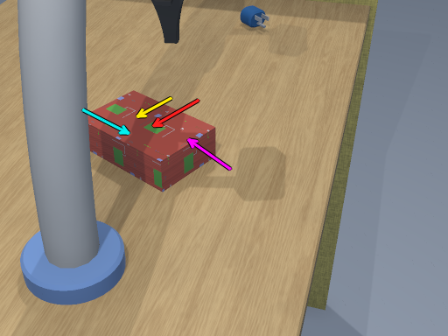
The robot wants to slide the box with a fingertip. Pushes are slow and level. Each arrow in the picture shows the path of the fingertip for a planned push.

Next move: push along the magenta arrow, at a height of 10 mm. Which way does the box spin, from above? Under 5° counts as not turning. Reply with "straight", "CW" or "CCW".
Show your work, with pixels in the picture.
The push goes from (229, 168) to (189, 140).
In the picture, it goes mostly left.
The center of mass is at (146, 137). Projected to the push's height, it's at (147, 144).
The push's line passes above the center of mass.
Pushing left, above the center of mass, turns it counterclockwise.
Answer: CCW
